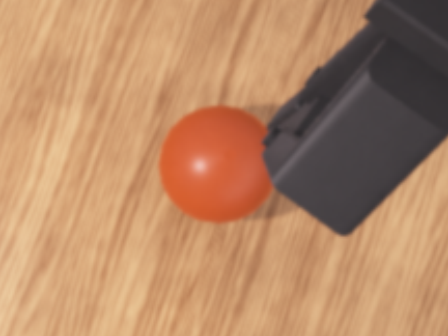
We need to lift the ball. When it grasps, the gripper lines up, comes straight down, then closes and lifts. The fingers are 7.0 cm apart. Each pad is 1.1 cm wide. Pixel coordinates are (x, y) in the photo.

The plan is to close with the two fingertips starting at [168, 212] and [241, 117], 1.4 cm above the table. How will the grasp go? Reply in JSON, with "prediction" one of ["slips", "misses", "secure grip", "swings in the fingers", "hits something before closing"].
{"prediction": "secure grip"}
